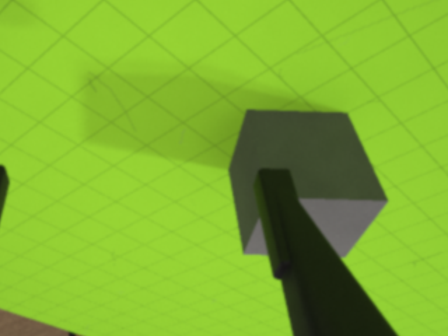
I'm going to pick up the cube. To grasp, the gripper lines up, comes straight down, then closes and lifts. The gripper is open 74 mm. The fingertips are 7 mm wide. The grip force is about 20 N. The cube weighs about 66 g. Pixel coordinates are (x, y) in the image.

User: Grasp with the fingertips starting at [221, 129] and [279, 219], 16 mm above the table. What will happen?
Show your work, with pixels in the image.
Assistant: Way in: clear.
The fingers overlap it by 26 mm from their tips.
They meet a corner or a slope.
That's too steep for friction to hold.
Answer: It slips out as the fingers close.
